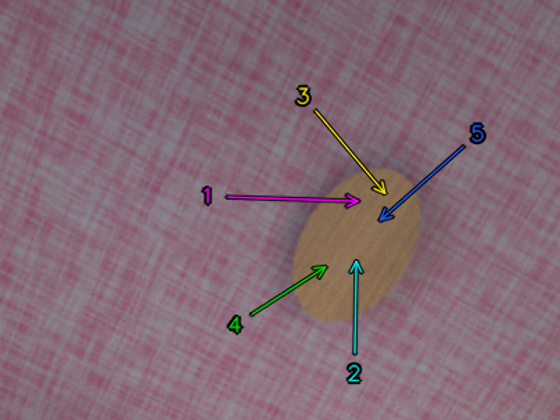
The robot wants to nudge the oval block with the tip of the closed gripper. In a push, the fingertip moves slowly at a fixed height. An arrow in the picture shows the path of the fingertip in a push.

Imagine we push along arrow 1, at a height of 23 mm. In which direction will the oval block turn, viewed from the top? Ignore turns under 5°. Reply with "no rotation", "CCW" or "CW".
CW
